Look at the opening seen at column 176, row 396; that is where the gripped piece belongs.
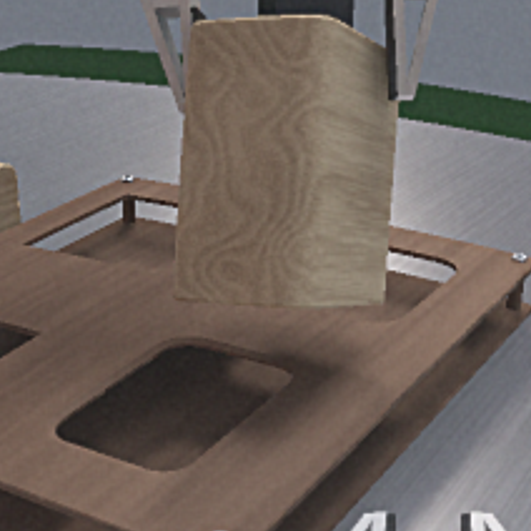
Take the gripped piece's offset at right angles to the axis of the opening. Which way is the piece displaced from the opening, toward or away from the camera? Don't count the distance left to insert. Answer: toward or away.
away
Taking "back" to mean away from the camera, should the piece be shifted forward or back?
forward
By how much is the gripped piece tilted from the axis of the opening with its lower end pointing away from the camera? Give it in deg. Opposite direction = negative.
-21
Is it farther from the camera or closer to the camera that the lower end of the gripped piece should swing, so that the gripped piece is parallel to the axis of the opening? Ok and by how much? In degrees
farther, 21 degrees
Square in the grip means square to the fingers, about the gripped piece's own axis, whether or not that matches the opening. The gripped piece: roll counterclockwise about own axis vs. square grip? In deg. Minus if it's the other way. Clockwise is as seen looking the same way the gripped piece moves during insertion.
-21
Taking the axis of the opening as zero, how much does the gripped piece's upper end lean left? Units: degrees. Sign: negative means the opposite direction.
-4
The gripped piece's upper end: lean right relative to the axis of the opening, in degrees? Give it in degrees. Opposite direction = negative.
4
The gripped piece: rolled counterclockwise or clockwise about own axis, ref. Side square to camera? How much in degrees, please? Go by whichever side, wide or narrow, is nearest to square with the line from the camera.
clockwise, 25 degrees
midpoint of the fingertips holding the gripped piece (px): (298,104)
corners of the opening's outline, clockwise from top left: (41,429), (179,335), (302,368), (174,475)
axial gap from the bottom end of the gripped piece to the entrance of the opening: 18.9 mm
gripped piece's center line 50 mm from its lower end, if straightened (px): (287,96)
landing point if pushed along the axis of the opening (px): (283,371)
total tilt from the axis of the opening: 21 degrees
